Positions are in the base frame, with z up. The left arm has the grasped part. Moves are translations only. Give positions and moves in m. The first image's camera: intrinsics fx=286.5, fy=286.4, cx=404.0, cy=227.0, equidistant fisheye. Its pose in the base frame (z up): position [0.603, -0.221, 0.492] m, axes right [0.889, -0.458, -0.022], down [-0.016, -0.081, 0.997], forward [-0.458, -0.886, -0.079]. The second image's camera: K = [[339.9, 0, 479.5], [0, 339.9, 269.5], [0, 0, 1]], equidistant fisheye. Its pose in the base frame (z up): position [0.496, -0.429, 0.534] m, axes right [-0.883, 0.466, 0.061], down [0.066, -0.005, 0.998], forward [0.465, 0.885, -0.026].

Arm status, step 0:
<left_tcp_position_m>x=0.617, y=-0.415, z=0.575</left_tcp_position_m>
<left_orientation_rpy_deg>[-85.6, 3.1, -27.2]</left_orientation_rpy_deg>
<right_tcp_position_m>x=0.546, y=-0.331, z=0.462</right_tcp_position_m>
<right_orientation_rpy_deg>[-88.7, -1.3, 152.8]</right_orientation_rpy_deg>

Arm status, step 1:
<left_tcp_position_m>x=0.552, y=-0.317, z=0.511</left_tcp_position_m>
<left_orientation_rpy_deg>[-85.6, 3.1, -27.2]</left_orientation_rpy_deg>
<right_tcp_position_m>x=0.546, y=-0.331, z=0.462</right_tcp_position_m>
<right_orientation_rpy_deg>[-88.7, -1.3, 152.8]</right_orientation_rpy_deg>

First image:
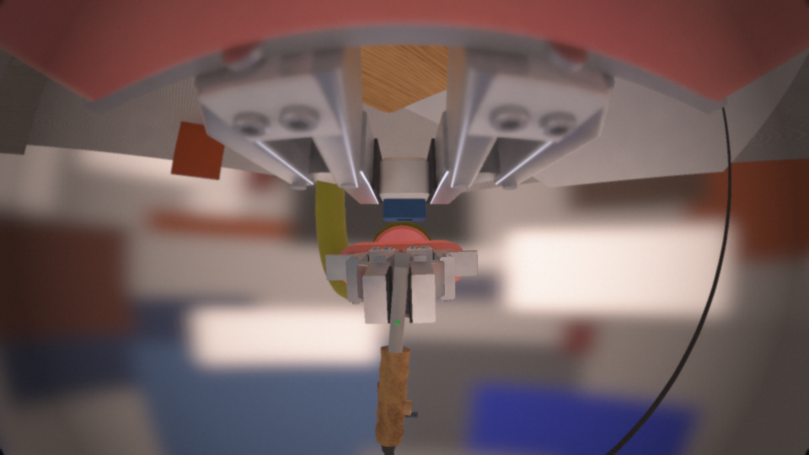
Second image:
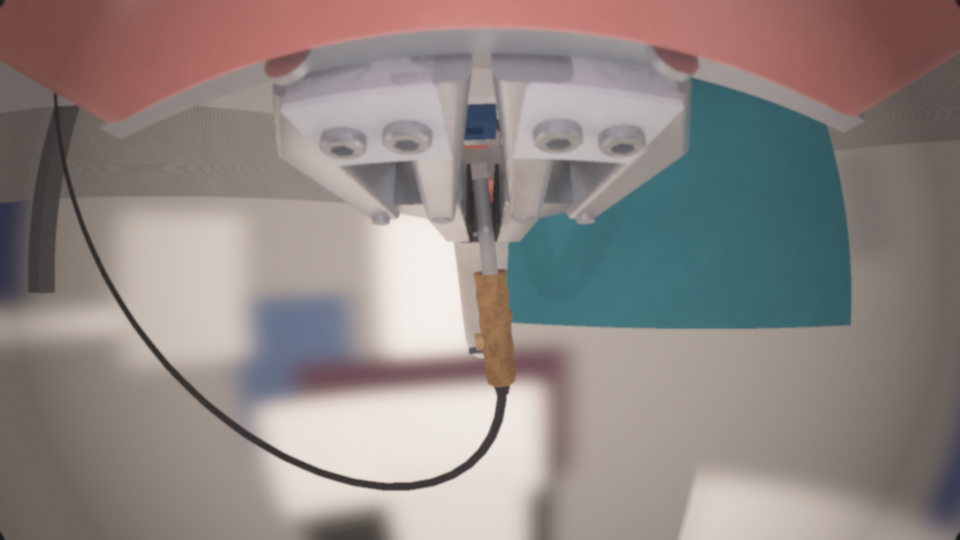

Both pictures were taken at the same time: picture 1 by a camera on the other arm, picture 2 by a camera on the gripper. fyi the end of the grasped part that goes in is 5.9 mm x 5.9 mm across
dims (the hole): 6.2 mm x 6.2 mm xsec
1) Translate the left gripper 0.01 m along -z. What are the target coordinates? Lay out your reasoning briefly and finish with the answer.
Now at x=0.552, y=-0.317, z=0.511
Move by x=0.000, y=0.000, z=-0.010
x: 0.552 + 0.000 = 0.552
y: -0.317 + 0.000 = -0.317
z: 0.511 - 0.010 = 0.501
Answer: x=0.552, y=-0.317, z=0.501
